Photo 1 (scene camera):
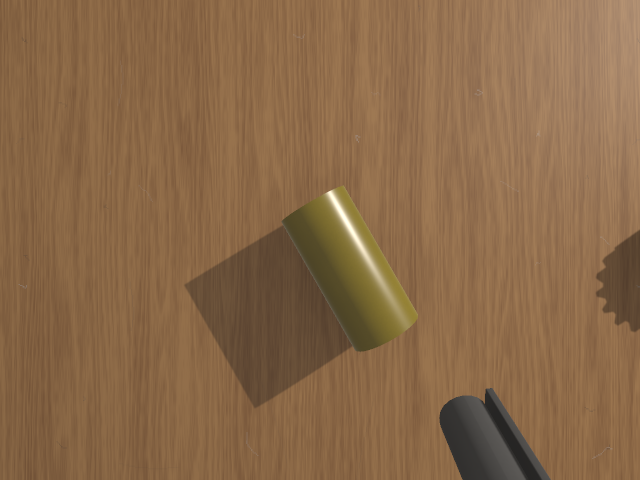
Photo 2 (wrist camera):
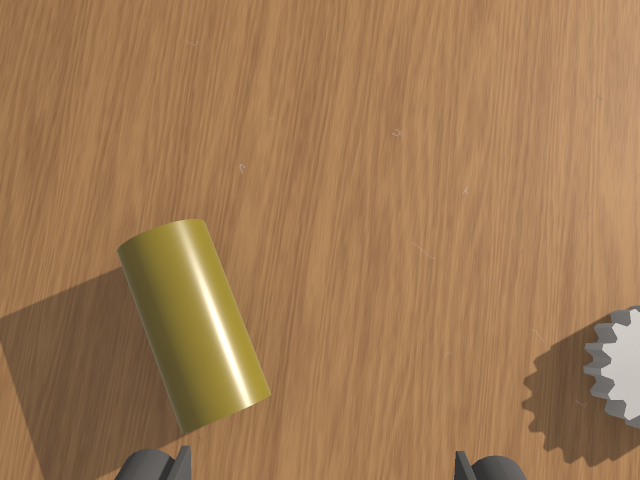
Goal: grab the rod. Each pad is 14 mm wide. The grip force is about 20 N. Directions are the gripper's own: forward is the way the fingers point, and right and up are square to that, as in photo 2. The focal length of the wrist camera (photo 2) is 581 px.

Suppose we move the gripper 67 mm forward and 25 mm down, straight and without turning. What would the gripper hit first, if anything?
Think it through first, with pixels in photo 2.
Path of the gripper's tip: (322, 475) to (323, 424)
Height above the table: 132 mm to 60 mm
Nothing is in the way.
Answer: Nothing
